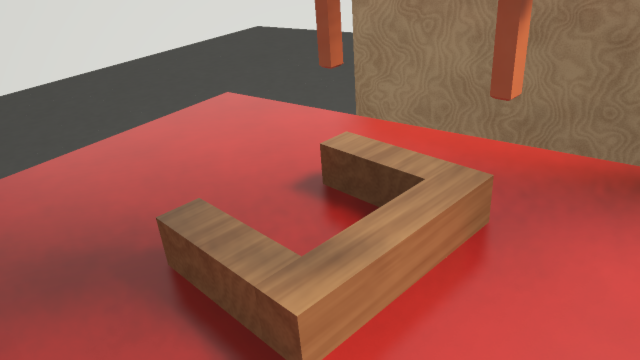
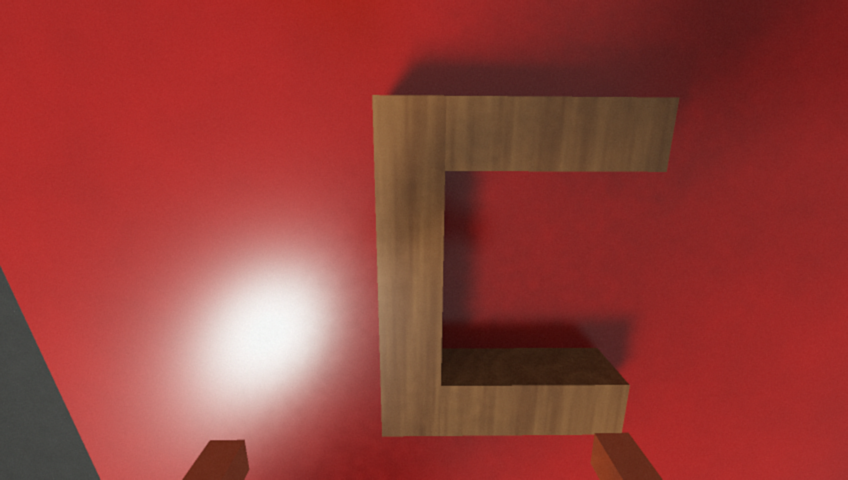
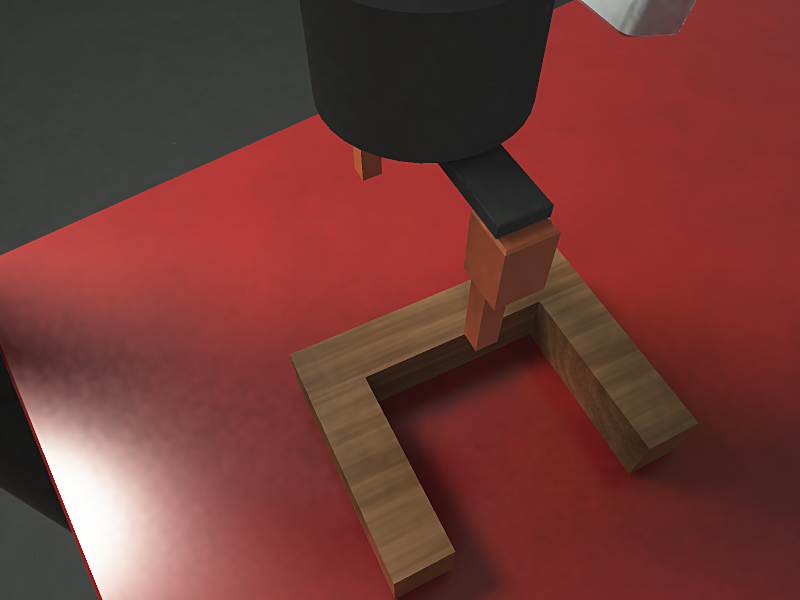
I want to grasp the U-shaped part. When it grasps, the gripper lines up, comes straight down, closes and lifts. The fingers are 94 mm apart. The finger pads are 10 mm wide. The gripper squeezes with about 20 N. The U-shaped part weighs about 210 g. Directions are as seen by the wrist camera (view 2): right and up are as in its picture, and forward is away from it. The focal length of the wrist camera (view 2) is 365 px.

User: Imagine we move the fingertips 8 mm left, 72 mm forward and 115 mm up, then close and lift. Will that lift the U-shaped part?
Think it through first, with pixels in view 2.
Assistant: Open fingertips: [306, 118] and [505, 117]
Their height above the table: 9 mm
Way in: a finger hits the U-shaped part at [523, 103].
Answer: No.
